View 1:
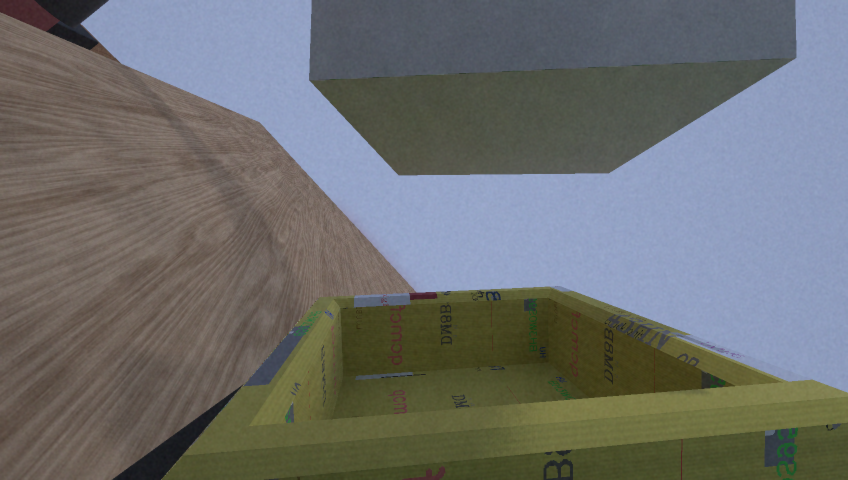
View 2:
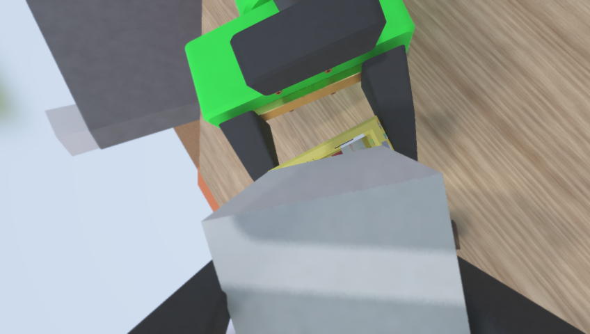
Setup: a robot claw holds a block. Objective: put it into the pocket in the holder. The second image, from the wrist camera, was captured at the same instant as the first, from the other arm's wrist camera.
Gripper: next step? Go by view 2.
Swing the block's rear end 6 degrees toward the top of the picture, pivoting on its leading end. Twist it 14 degrees anticlockwise, as seen from its rear end. Shift the block 7.2 mm to the right. Then guide it straight in.
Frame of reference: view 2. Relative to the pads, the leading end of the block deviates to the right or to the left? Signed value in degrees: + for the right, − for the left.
+7
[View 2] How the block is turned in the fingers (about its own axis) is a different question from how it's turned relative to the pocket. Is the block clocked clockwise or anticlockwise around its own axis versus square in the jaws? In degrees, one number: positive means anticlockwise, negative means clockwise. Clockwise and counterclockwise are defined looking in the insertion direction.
+14
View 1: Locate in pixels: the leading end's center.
[509, 142]
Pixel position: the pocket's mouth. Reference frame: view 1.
[472, 324]
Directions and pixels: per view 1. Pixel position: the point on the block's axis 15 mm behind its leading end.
[510, 59]
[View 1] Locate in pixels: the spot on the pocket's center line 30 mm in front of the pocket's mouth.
[469, 162]
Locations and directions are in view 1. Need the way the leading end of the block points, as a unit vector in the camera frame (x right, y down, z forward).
[-0.02, 1.00, -0.04]
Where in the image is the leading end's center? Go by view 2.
[336, 212]
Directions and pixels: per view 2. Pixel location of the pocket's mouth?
[347, 198]
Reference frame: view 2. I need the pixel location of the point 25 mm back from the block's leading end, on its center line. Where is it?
[336, 236]
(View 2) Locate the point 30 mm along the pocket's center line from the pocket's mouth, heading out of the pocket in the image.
[351, 210]
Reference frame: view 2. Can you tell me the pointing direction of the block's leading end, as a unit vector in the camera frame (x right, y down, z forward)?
[0.15, -0.17, 0.97]
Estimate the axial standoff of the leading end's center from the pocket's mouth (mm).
32.9
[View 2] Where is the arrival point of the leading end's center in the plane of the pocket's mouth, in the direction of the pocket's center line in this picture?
[335, 198]
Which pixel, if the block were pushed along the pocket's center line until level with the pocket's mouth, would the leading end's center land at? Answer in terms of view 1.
[511, 327]
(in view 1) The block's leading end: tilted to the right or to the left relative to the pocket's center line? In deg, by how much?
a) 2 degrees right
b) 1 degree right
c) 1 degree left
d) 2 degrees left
d
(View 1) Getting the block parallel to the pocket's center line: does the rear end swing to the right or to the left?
left
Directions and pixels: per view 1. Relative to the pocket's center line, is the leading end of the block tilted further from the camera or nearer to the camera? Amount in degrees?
6 degrees nearer
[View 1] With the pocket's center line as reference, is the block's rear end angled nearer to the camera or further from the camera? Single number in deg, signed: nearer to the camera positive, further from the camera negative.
-6
